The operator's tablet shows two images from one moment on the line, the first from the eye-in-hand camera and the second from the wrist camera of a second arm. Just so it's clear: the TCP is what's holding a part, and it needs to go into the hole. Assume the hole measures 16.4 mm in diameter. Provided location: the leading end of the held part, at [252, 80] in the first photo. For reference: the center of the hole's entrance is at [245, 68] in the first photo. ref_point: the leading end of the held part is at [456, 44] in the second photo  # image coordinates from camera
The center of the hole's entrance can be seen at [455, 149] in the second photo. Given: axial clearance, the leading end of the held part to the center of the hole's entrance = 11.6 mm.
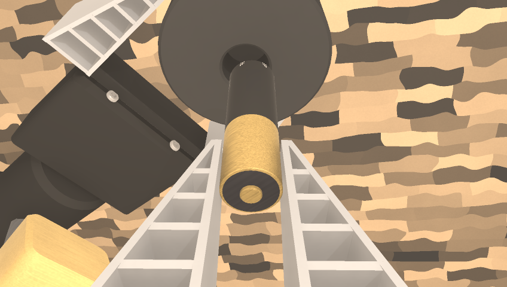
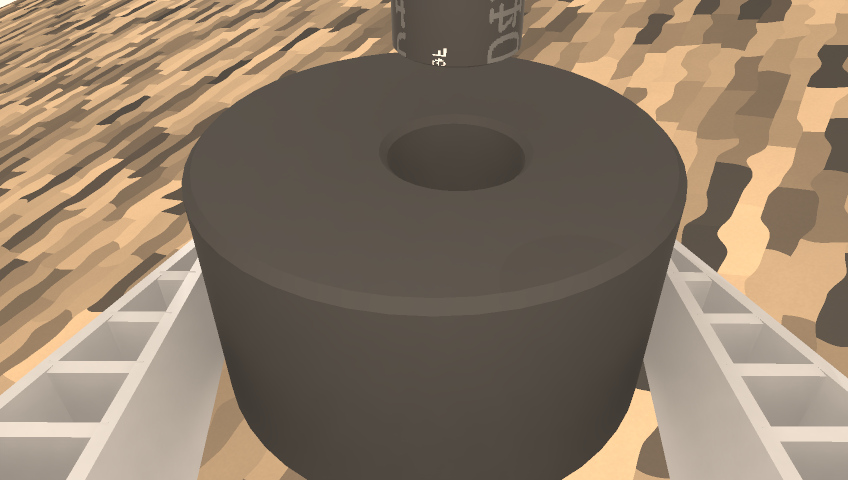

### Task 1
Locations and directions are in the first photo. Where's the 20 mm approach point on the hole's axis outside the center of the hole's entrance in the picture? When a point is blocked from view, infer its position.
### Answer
[244, 99]
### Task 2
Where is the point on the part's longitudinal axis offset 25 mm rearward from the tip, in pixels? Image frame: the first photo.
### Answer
[251, 126]
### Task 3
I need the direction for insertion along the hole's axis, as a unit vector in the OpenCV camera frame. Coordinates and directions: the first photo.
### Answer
[0.00, -0.63, 0.78]
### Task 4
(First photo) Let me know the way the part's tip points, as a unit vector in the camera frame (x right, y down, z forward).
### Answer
[0.00, -0.63, 0.78]
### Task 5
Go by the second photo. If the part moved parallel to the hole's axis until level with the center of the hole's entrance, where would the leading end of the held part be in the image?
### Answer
[454, 136]
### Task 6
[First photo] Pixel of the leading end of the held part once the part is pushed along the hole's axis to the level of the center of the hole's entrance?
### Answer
[252, 62]
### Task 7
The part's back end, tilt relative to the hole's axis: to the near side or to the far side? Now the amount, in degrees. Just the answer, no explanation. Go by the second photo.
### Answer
0°
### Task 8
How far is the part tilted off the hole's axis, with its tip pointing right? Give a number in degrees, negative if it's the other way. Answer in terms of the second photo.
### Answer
0
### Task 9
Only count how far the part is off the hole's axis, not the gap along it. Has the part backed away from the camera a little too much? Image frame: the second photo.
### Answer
Yes
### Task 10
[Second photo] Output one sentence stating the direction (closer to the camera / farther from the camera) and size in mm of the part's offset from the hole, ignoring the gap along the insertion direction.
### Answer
The part is 3 mm farther from the camera.
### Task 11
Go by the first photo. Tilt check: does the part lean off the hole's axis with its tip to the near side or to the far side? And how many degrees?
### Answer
0°
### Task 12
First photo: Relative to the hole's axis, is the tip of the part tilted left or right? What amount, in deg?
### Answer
0°
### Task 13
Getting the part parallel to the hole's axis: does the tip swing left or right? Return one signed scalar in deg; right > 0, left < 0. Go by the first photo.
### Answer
0
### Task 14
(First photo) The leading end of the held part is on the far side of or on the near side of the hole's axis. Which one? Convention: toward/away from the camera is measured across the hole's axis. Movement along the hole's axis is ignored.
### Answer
near side
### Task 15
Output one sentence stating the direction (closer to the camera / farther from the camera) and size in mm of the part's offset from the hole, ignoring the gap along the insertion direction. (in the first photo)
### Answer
The part is 2 mm closer to the camera.
